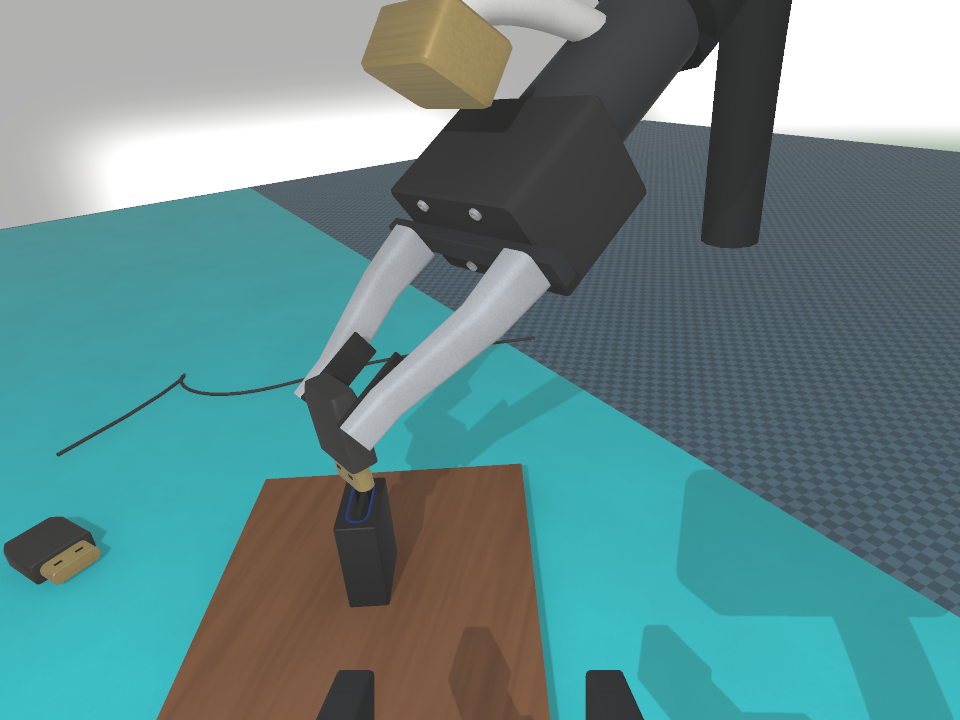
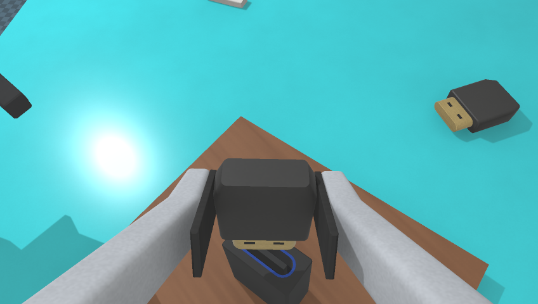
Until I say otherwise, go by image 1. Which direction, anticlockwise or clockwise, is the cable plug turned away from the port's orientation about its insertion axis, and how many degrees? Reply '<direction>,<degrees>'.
anticlockwise,37
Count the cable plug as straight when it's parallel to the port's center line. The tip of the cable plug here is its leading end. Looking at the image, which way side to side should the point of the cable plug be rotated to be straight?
Left
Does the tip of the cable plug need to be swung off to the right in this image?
No.
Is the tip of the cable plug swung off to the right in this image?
Yes.
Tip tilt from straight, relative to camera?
2° toward the camera.
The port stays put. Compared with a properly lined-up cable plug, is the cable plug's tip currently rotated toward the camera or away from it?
The tip is rotated 2° toward the camera.
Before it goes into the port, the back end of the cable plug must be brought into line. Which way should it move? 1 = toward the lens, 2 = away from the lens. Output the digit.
1
